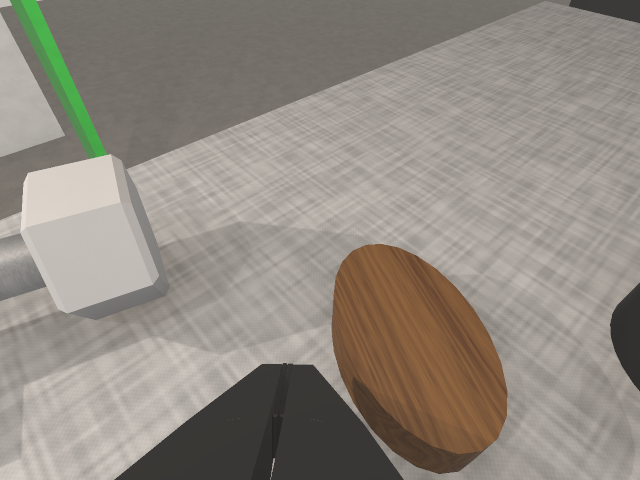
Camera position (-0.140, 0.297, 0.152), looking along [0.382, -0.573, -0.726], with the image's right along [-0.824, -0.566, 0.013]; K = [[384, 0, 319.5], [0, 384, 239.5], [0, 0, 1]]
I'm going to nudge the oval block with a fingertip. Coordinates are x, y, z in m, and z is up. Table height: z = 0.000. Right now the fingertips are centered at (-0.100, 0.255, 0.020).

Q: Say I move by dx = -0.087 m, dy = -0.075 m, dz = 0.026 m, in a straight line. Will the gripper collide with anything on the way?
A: Yes.
